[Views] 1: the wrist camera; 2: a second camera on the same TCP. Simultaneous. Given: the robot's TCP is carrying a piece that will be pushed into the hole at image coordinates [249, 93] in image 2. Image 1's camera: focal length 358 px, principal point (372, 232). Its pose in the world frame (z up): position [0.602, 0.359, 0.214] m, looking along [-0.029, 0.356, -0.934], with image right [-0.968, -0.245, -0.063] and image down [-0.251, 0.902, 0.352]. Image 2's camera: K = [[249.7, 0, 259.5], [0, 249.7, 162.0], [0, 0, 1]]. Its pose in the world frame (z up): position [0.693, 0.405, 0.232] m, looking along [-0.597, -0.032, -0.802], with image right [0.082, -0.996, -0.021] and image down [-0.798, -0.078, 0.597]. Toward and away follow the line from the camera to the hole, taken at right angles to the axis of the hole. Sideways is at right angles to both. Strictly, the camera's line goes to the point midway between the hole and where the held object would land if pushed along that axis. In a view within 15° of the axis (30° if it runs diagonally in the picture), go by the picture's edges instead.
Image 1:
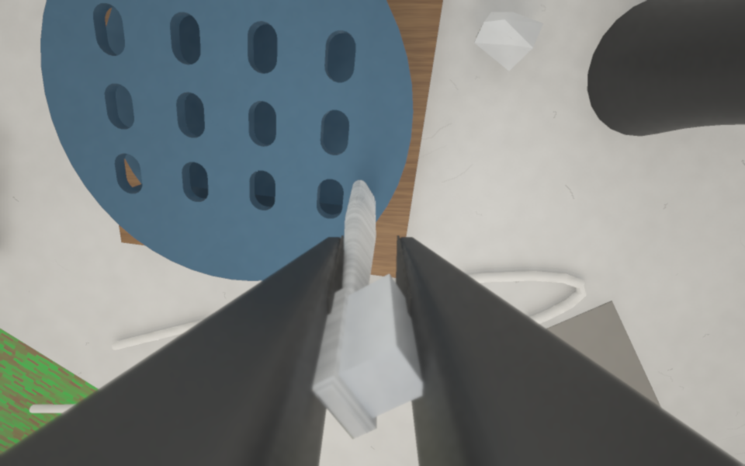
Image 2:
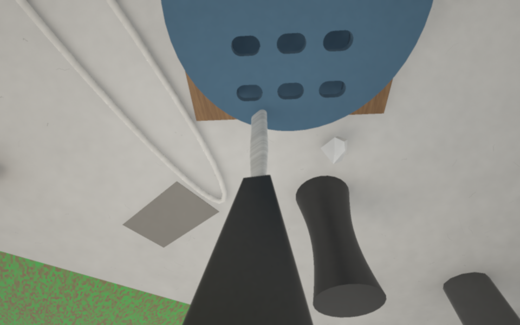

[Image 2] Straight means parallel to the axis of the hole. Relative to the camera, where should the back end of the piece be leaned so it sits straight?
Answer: Toward the camera

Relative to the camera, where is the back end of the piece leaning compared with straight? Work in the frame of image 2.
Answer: Away from the camera

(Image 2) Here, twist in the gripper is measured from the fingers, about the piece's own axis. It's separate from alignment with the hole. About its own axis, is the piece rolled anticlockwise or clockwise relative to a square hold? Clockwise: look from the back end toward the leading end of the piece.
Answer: anticlockwise

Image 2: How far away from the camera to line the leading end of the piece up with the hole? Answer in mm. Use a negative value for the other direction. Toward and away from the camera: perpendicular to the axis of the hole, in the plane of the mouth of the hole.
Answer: -15.0

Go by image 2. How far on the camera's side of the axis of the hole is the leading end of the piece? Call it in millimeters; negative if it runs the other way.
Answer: -15.0

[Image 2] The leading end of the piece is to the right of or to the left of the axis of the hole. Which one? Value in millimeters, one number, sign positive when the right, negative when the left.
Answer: 8.9

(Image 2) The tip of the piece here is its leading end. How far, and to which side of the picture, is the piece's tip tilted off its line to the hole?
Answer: 2° to the left

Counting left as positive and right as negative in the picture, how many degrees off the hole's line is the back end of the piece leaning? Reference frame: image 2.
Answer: -2°

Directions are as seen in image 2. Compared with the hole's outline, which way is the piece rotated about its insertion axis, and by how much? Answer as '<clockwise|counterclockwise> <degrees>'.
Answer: counterclockwise 37
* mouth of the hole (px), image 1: (330, 199)
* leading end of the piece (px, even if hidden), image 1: (364, 191)
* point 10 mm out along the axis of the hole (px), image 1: (326, 205)
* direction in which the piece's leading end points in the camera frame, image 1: [0.00, -0.34, 0.94]
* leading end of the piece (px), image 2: (259, 113)
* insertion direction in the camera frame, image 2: [0.02, -0.60, 0.80]
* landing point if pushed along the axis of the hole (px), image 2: (259, 112)
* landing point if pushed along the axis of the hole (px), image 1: (364, 190)

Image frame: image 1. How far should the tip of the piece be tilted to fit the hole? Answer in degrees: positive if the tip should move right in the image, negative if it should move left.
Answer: +3°
